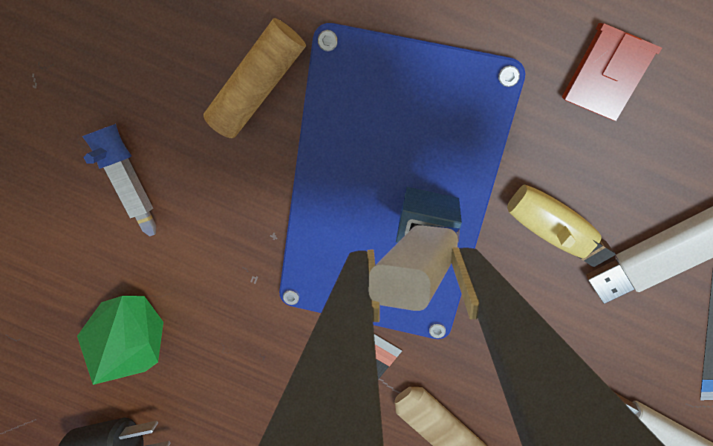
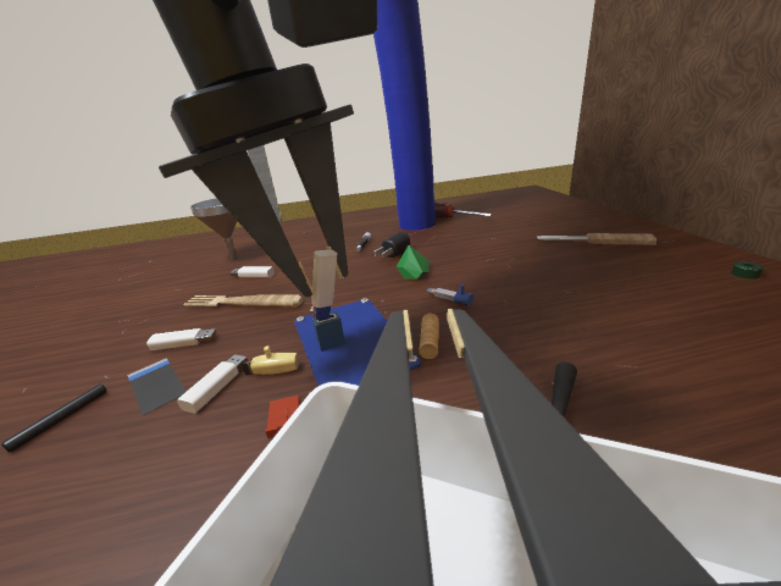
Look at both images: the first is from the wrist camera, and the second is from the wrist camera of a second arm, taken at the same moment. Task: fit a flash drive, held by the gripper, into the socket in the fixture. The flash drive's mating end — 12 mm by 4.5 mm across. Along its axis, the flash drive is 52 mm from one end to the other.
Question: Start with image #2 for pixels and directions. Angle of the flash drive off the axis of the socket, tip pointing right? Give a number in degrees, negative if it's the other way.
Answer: -13
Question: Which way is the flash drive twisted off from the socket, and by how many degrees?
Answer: Counterclockwise, 10°
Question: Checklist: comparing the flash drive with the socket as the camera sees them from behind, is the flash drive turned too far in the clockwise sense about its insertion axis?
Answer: No
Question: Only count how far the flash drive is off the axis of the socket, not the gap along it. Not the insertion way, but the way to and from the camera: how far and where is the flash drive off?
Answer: 2.6 mm too close to the camera
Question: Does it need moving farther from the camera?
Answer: Yes.
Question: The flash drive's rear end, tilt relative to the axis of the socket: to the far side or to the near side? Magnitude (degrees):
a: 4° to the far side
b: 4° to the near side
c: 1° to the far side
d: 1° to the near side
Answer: b
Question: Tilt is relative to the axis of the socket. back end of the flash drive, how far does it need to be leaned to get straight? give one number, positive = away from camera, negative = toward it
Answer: +4°
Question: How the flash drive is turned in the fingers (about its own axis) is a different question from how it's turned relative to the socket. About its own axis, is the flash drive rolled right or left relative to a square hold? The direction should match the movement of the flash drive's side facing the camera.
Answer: Left
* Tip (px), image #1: (440, 232)
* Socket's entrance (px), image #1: (428, 233)
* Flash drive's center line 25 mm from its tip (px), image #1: (423, 254)
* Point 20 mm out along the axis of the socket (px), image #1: (426, 260)
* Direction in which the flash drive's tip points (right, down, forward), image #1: [0.33, -0.23, 0.92]
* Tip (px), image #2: (321, 317)
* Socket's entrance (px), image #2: (326, 317)
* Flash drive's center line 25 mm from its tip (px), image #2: (323, 287)
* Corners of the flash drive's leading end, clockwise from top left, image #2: (312, 317), (327, 314), (330, 317), (315, 320)
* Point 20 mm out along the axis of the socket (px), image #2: (321, 294)
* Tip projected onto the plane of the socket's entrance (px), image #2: (322, 320)
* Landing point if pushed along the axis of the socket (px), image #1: (440, 229)
